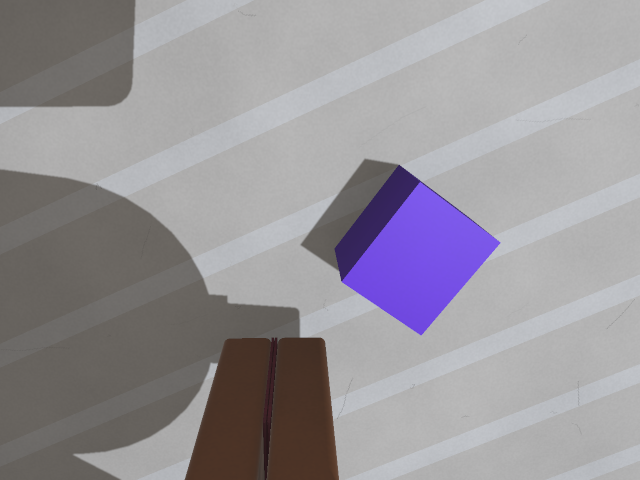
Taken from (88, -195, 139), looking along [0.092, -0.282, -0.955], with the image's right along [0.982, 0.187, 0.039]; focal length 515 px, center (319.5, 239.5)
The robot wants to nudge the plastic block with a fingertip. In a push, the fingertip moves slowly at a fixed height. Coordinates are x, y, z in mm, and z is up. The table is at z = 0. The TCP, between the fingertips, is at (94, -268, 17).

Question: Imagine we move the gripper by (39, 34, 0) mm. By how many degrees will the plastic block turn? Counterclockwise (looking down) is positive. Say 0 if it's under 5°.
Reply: 36

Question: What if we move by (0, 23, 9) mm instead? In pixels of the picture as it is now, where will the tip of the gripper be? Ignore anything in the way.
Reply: (289, 301)

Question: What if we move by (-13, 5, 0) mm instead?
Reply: (227, 344)

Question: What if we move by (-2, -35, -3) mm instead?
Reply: (250, 465)
